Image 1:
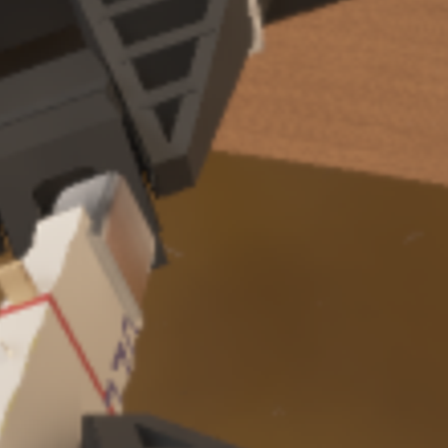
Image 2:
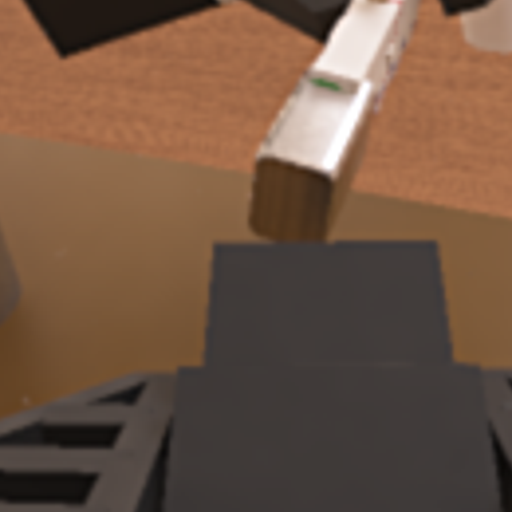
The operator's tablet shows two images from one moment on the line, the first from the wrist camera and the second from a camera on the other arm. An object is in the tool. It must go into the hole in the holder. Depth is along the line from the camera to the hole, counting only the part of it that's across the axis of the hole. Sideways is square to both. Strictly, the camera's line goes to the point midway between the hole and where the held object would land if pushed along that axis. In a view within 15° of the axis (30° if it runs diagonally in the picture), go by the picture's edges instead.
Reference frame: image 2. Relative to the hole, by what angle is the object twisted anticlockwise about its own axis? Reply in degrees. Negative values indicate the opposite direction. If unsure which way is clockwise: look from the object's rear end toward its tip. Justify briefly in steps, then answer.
Across its tip, its midline runs from [251, 193] to [327, 216]
Matched to the hole, that would run from [251, 197] to [328, 212]
So it's rolled about 8° anticlockwise
Answer: 8
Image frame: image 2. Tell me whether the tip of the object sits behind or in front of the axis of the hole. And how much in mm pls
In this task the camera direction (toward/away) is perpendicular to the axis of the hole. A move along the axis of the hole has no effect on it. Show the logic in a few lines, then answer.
Image 2: tip at [289, 204], hole at [325, 330]
Image 1: tip at [108, 220], hole at [77, 215]
Let g be the gap along the axis, d the offset away from image 2's camera, and s the offset to the right in image 2
s ≈ -3.1 mm
In image 2 it looks 11.7 mm out along the axis: 0.73 g - 0.68 d - 0.02 s = 11.7
In image 1 it looks 1.6 mm out along the axis: 0.35 g + 0.94 d + 0.01 s = 1.6
Solving: g = 13.0 mm, d = -3.1 mm
Answer: in front, 3.1 mm
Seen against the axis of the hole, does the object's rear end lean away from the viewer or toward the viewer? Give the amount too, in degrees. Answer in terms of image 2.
away, 1°
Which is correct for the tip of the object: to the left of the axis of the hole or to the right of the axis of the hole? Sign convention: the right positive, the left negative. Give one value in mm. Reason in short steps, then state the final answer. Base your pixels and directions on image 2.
Tip at [289, 204], hole at [325, 330]
Gap along the axis ≈ 13.0 mm
Pushed straight in, it lands at [288, 305]
Its miss has a component of 36.6 px to the left
Scale that way ≈ 11.77 px/mm
Offset = 36.6 / 11.77 = 3.1 mm
Answer: -3.1
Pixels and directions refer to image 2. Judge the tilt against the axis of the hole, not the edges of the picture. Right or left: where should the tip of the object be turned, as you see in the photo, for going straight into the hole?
right
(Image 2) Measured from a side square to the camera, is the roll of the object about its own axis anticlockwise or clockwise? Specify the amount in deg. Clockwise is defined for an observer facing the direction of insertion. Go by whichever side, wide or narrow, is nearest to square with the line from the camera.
clockwise, 14°
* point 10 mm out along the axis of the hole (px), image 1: [87, 244]
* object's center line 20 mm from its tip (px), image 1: [79, 311]
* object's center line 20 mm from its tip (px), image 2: [346, 93]
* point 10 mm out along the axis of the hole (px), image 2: [323, 251]
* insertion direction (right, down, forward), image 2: [-0.01, 0.69, -0.73]
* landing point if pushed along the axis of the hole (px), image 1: [93, 184]
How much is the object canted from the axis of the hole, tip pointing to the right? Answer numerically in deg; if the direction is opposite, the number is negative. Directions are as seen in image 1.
18
